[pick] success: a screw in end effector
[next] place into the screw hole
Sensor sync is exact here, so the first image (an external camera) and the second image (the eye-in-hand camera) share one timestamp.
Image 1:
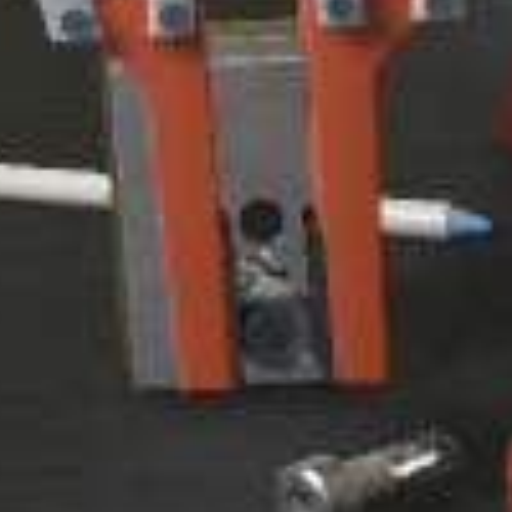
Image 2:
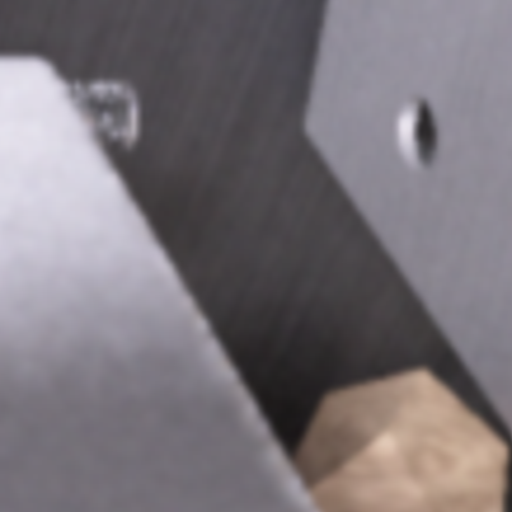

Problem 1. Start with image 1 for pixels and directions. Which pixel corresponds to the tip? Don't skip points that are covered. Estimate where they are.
(262, 274)
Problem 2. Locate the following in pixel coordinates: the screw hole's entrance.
(261, 222)
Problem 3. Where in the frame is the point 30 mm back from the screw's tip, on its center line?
(277, 329)
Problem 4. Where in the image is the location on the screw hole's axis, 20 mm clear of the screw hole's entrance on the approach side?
(268, 254)
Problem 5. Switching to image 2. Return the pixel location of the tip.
(128, 116)
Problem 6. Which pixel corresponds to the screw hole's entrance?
(417, 134)
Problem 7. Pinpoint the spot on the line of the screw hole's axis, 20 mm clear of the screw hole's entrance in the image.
(230, 131)
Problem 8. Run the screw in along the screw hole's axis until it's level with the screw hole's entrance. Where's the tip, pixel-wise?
(420, 121)
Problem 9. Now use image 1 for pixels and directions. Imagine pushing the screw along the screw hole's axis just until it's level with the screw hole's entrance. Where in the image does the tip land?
(252, 223)
